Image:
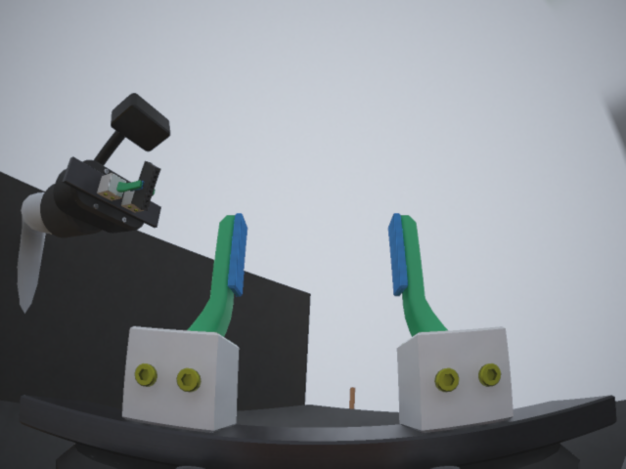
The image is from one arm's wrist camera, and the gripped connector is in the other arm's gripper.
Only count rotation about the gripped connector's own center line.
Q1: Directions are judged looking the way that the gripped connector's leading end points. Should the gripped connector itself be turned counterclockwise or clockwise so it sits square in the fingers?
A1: counterclockwise
